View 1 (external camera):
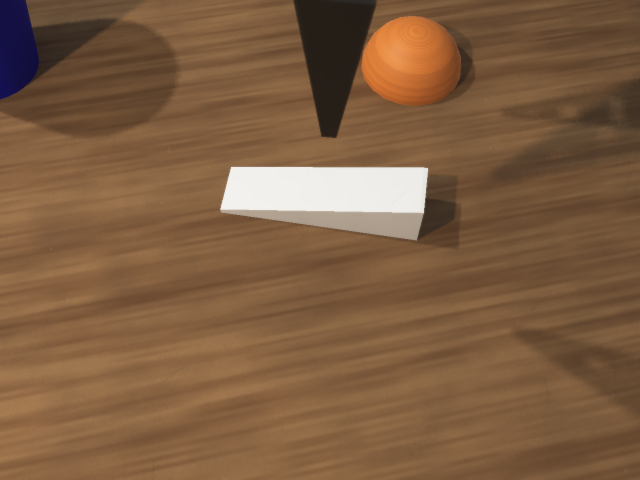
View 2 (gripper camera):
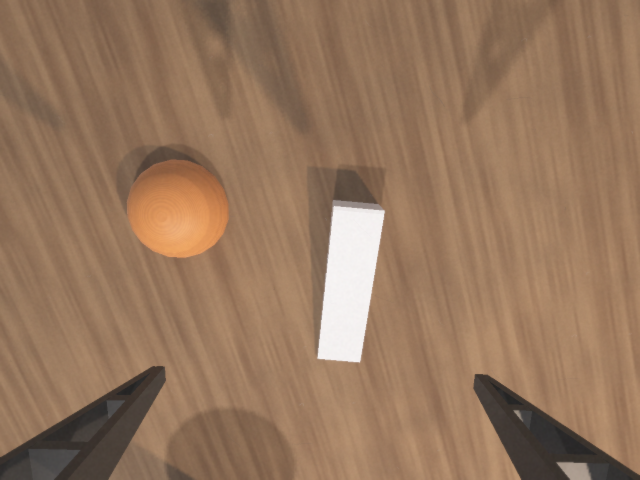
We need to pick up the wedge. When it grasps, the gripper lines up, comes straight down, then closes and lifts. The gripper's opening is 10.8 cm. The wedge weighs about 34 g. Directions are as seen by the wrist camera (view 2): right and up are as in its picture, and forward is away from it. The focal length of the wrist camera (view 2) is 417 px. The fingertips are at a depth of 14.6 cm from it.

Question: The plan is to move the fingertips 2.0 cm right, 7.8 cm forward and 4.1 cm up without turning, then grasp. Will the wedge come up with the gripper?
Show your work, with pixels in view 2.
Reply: Open fingertips: (256, 250) and (457, 255)
Their height above the table: 2.5 cm
Way in: clear.
Between the pads: nothing. They close 0.4 cm short of it.
Answer: No.
